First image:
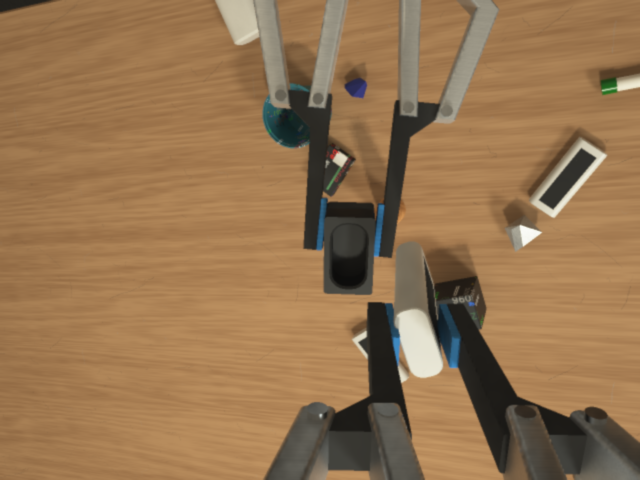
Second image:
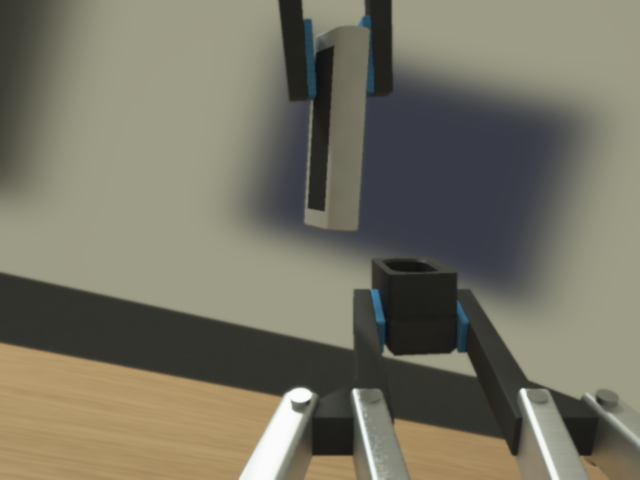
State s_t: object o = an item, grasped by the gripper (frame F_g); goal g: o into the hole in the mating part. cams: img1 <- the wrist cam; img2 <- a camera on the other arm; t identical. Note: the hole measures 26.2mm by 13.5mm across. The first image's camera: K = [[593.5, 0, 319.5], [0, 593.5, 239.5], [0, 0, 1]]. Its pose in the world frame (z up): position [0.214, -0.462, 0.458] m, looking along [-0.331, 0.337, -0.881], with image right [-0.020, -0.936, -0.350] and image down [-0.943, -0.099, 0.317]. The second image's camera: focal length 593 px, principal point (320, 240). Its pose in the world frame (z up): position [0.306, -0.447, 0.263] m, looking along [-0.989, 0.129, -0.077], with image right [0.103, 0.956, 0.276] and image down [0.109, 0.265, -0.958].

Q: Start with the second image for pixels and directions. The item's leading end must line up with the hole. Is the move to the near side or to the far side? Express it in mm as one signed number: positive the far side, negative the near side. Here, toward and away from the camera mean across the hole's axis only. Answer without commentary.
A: 4
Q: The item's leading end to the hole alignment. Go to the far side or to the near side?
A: Far side
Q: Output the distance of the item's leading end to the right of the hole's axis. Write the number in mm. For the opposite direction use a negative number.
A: -24
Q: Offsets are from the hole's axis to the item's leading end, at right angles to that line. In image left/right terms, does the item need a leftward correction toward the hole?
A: No
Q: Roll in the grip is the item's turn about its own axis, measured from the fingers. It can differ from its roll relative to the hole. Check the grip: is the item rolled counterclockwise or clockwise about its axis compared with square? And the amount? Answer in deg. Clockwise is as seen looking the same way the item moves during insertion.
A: 20.3° counterclockwise
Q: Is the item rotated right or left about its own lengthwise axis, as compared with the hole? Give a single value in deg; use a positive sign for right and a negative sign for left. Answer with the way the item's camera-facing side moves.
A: 20.3
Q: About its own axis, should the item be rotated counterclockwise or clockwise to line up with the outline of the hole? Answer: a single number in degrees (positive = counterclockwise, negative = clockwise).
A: -20.3
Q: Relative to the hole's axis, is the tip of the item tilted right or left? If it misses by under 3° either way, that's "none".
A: Left
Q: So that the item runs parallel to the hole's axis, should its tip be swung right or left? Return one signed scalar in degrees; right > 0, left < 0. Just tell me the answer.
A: 4.2
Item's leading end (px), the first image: (415, 269)
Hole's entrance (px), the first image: (348, 256)
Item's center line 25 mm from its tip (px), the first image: (416, 297)
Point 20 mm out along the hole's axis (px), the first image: (348, 276)
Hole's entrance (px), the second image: (411, 264)
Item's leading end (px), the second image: (330, 227)
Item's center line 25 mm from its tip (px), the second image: (334, 143)
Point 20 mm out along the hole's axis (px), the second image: (410, 199)
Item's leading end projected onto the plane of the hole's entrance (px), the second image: (330, 267)
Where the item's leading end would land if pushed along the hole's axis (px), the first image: (412, 257)
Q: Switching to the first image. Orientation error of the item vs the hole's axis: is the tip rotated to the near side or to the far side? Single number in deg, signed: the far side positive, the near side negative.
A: 0.6
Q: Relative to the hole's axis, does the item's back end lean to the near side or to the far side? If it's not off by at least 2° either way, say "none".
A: none
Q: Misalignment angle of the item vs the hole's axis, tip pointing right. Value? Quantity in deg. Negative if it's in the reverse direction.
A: 4.2
